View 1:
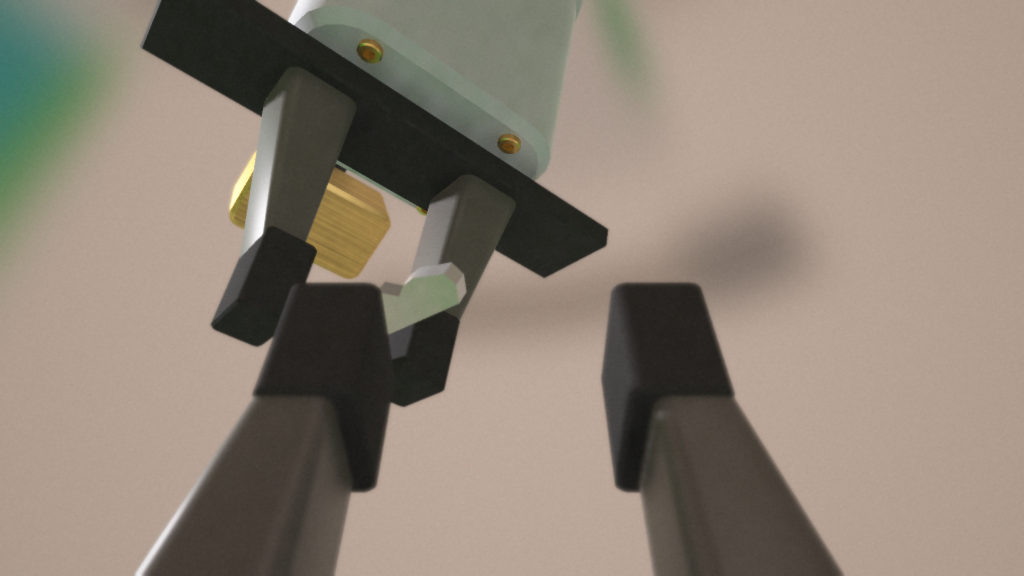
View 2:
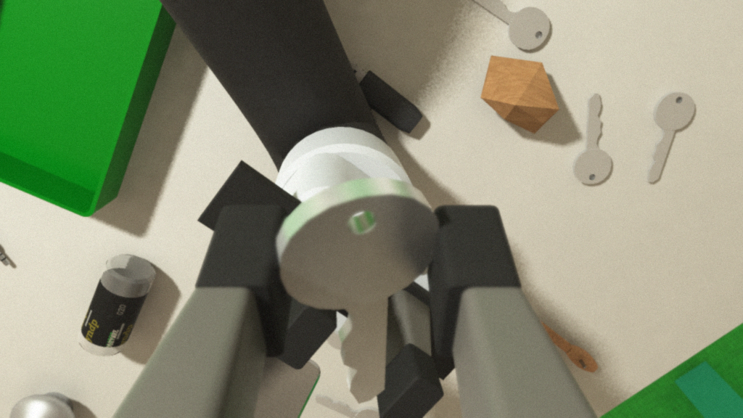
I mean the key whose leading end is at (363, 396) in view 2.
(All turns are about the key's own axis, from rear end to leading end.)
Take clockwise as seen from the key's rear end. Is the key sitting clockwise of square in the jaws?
no
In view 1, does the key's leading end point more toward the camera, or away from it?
toward
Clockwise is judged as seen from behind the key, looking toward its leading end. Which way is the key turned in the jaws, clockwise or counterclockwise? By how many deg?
counterclockwise, 17°
